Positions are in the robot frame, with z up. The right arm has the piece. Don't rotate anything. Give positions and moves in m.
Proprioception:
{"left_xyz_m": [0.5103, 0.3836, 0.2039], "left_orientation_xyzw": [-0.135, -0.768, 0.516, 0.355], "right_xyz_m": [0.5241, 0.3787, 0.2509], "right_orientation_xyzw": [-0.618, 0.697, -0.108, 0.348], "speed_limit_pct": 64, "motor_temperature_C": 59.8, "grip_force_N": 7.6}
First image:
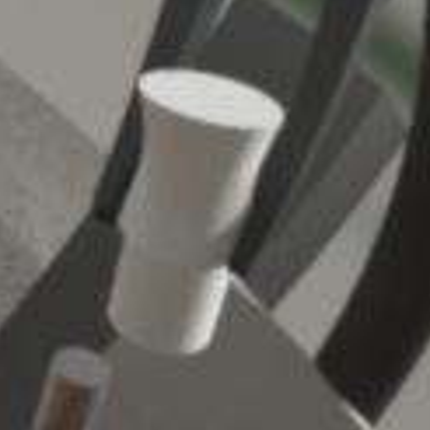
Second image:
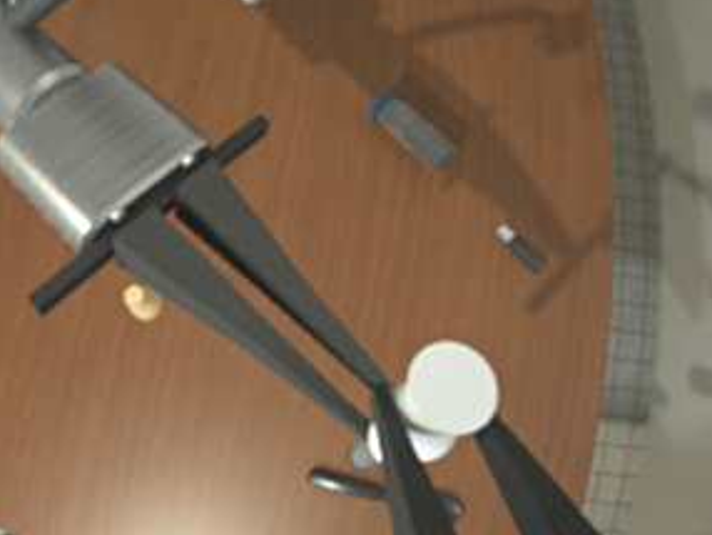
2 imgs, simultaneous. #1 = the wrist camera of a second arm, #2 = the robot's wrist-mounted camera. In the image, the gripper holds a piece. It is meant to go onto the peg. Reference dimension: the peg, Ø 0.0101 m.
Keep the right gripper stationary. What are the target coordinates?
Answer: [0.5241, 0.3787, 0.2509]
